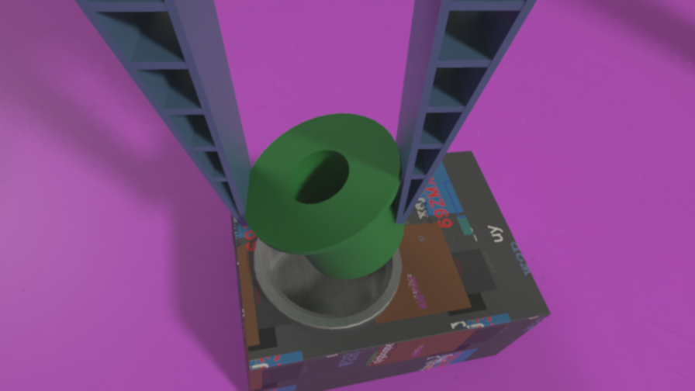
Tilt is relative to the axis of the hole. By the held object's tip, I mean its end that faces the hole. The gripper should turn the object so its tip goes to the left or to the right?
So the tip goes to the left.
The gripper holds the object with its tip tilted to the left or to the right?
The tip is tilted to the right.
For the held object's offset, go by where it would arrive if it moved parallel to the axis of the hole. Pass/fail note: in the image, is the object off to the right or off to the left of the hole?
Off to the right
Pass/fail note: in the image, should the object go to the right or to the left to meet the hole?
To the left
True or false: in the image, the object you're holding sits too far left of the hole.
False
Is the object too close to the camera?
No.
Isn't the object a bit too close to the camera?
No
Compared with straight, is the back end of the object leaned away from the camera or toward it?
Toward the camera
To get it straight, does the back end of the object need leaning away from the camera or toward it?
Away from the camera
